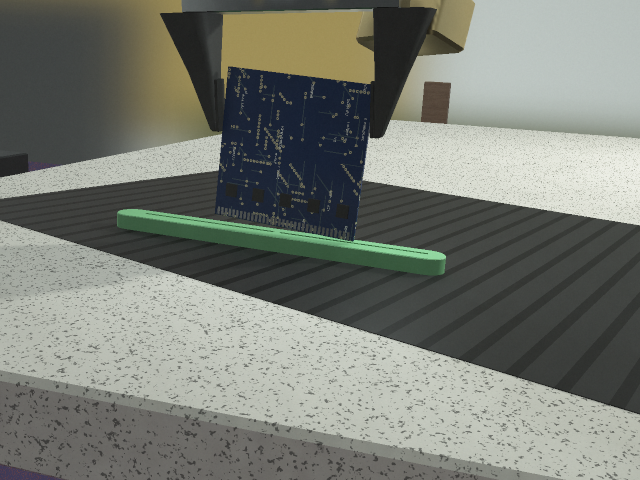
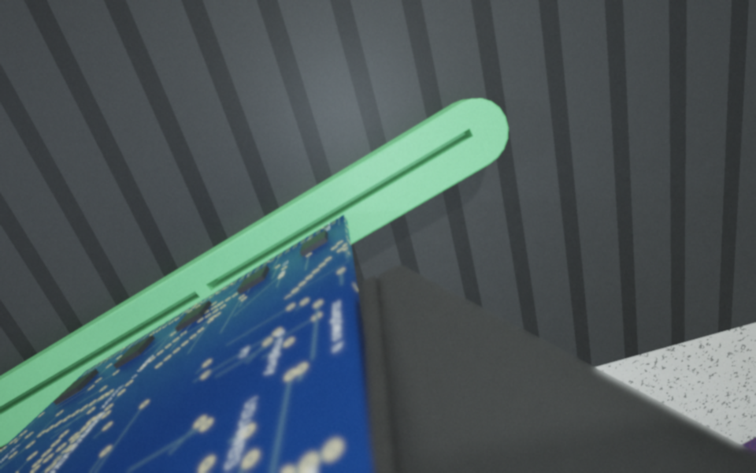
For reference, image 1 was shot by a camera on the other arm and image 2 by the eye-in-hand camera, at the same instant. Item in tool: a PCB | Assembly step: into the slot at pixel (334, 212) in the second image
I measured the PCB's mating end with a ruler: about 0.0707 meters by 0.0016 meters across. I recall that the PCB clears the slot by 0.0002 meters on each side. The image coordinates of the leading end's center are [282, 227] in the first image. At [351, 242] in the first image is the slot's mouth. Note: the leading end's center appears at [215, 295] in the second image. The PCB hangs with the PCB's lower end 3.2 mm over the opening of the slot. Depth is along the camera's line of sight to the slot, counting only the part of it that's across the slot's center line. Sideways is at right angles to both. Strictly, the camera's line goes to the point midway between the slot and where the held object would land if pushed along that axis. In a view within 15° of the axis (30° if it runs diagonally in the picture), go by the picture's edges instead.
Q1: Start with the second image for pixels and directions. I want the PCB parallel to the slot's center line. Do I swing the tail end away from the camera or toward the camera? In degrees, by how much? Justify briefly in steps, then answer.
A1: Leading end at [215, 295]
30 mm back along its center line: [156, 373]
If it were straight, that would be at [152, 384]
The difference has a component of 11.6 px toward the camera
At about 5.29 px/mm, that's 11.6 / 5.29 = 2.2 mm
Its tail end leans asin(2.2 / 30) = 4° that way, so its leading end points away from the camera
Answer: away, 4°
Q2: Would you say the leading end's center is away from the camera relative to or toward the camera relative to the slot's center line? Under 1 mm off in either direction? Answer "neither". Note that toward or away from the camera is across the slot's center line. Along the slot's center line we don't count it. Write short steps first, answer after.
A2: The second image: leading end at [215, 295], slot at [334, 212]
The first image: leading end at [282, 227], slot at [351, 242]
Let g be the gap along the axis, d the offset away from the second image's camera, and s the offset to the right in the second image
s ≈ -15.9 mm
In the second image it looks 22.1 mm out along the axis: 0.26 g + 0.9 d + 0.34 s = 22.1
In the first image it looks 5.1 mm out along the axis: 0.97 g - 0.06 d - 0.24 s = 5.1
Solving: g = 3.2 mm, d = 29.6 mm
Answer: away
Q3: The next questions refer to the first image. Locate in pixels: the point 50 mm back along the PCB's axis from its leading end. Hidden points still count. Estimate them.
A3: [294, 119]
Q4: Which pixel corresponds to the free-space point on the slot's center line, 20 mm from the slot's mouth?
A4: [353, 199]
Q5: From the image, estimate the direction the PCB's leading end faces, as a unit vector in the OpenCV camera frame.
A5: [-0.12, 0.97, 0.22]
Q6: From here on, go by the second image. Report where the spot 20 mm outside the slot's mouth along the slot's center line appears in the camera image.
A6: [331, 241]
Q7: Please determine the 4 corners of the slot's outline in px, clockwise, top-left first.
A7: [209, 282], [465, 130], [468, 138], [214, 288]
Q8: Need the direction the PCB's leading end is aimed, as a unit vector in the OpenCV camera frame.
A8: [-0.11, -0.25, 0.96]
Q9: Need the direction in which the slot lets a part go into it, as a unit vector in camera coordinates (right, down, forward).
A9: [-0.08, -0.32, 0.95]
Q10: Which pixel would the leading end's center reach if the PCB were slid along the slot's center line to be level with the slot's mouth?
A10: [219, 289]
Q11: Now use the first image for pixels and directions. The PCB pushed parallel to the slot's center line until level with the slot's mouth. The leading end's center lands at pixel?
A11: [281, 233]
